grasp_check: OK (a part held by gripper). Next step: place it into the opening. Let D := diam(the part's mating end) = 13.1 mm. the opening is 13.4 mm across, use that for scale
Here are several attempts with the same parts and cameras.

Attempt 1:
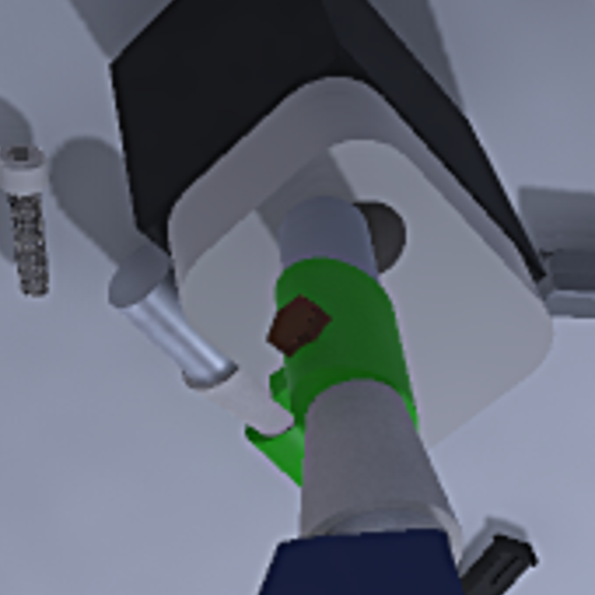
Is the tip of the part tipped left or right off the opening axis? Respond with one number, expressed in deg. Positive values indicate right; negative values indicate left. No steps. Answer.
5
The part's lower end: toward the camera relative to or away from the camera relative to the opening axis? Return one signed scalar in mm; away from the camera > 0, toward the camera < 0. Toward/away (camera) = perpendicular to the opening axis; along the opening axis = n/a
-4.2
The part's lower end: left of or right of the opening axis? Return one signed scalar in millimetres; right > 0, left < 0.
-5.1

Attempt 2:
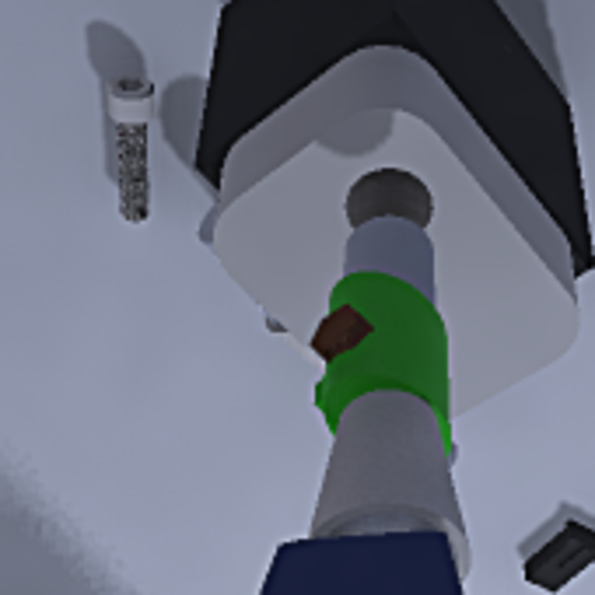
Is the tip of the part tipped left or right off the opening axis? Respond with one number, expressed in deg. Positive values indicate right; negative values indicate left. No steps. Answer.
0
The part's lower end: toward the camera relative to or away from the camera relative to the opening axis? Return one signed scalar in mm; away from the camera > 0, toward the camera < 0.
0.0
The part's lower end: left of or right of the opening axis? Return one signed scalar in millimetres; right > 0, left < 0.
0.0

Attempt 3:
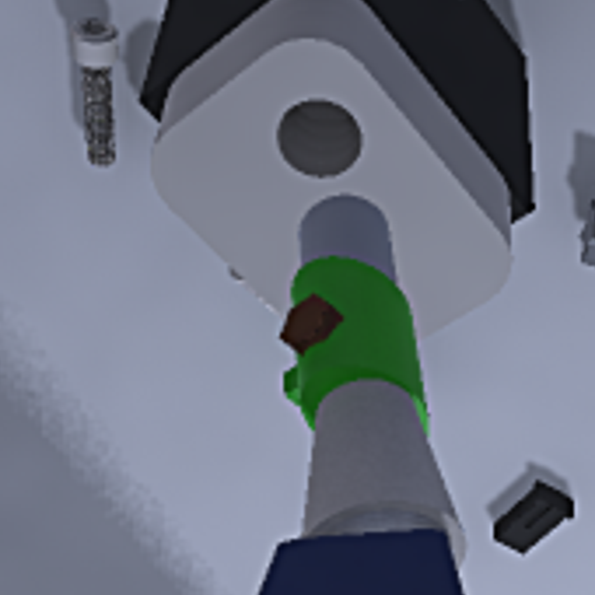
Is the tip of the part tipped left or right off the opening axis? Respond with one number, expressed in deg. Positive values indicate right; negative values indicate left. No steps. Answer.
-8
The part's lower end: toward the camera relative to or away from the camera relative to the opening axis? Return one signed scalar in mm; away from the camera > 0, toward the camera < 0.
-0.9
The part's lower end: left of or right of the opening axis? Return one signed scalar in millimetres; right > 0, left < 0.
5.0

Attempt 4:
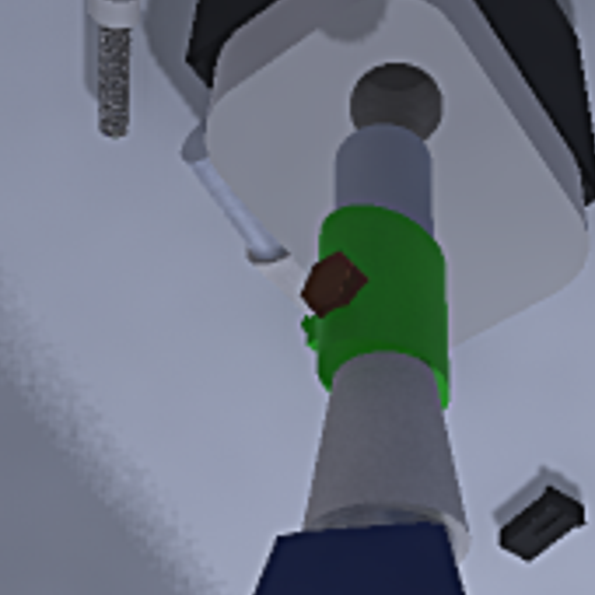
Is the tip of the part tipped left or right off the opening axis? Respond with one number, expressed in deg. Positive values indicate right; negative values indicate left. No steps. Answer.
-1
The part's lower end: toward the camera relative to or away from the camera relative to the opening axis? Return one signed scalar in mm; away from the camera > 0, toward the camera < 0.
0.1
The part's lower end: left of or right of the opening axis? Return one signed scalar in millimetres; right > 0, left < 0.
-1.7

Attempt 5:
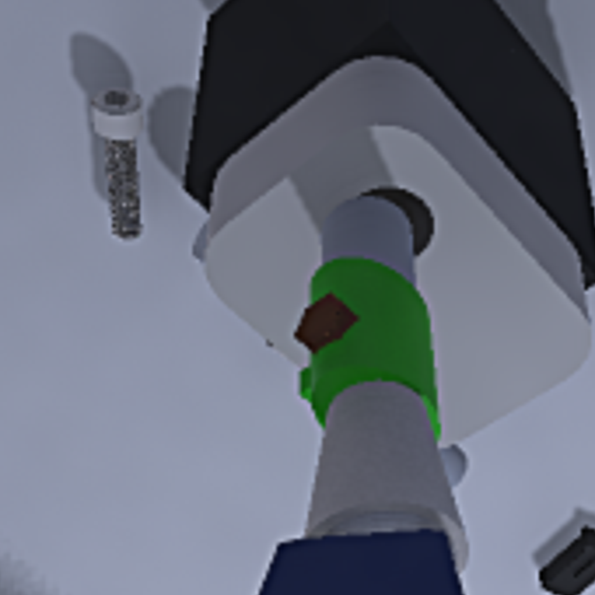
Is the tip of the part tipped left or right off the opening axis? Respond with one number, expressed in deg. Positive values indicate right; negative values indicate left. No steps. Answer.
-2
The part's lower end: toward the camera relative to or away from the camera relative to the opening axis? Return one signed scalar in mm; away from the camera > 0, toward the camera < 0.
0.6
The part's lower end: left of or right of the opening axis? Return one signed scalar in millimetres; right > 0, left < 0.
-3.1

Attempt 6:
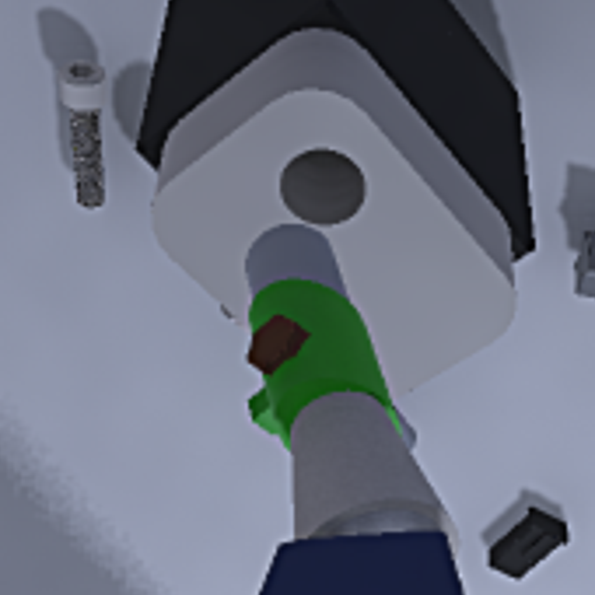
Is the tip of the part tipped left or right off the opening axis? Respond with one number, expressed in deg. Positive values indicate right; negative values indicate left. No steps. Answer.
-13
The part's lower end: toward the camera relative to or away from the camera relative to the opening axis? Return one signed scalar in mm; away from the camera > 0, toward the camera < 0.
1.1
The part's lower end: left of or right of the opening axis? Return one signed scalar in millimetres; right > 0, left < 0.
-4.3

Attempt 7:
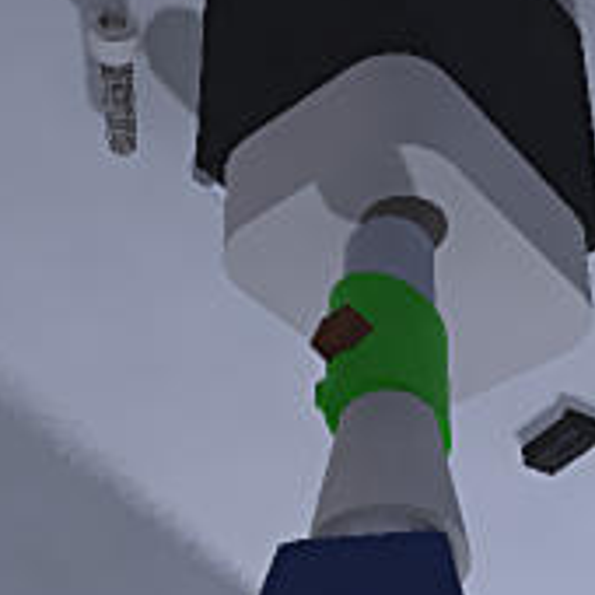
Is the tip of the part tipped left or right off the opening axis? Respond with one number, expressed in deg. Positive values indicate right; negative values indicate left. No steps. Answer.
1
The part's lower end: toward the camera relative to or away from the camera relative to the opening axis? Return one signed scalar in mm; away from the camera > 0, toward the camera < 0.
0.1
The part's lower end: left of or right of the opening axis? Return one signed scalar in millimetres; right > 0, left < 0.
-2.2

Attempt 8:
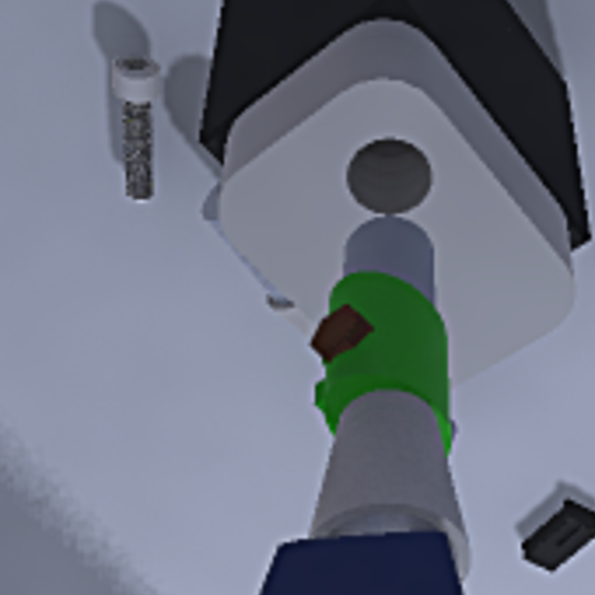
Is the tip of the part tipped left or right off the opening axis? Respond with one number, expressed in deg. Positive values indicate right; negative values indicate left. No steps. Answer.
0
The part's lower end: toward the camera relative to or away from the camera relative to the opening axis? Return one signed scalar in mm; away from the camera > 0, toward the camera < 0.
0.0
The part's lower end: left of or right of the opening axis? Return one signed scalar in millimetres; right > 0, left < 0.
0.0
